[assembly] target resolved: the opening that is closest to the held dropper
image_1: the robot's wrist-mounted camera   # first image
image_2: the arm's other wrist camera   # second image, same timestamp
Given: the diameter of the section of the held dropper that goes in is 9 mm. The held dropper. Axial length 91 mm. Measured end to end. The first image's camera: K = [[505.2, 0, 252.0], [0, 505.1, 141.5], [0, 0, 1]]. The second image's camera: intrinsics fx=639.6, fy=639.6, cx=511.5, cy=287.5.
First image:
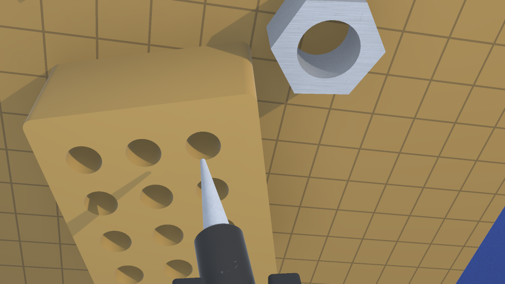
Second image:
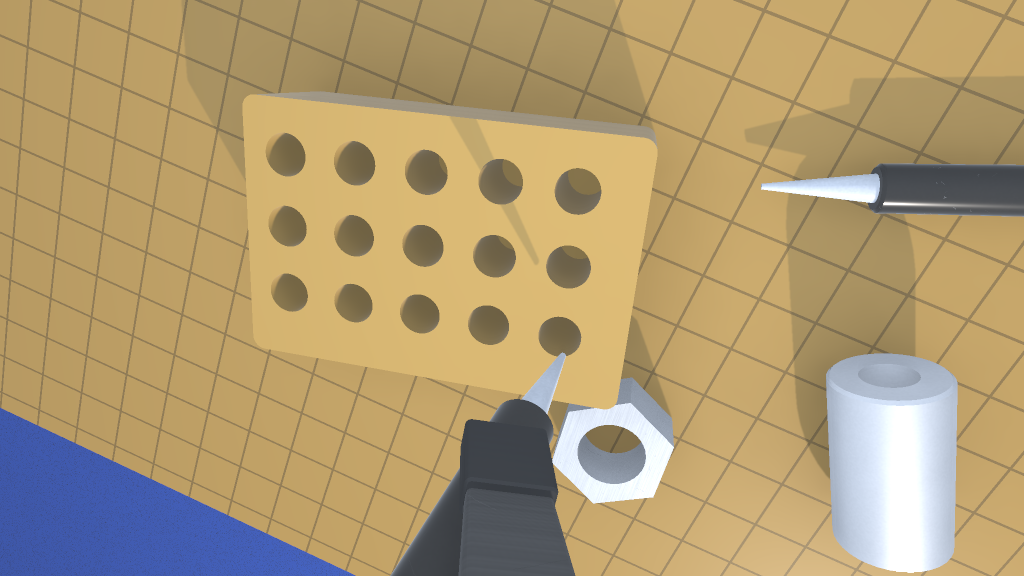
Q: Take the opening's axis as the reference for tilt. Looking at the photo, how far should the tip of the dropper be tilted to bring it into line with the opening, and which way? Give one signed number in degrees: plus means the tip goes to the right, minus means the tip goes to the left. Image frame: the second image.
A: -7°
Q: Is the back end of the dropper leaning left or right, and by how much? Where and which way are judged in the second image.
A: Left, 7°
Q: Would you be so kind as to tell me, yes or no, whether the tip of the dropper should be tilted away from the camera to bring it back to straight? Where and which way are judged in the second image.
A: Yes
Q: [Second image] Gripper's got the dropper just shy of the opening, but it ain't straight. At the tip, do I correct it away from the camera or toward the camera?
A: Away
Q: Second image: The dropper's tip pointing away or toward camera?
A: toward
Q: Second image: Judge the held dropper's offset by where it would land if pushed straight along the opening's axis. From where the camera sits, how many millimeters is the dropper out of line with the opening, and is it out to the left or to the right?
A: 2.6 mm, to the right
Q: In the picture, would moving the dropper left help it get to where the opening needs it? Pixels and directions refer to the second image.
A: Yes
